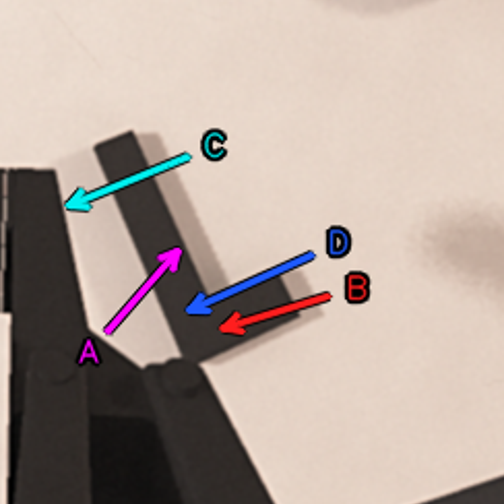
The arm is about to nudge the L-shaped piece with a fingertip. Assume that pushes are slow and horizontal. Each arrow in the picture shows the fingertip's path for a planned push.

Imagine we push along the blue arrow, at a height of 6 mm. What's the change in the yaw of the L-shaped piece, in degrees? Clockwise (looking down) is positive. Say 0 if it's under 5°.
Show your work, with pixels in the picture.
The push goes from (311, 255) to (190, 310).
In the picture, it goes mostly left.
The center of mass is at (180, 256).
The push's line passes below the center of mass.
Pushing left, below the center of mass, turns it clockwise.
Answer: 42
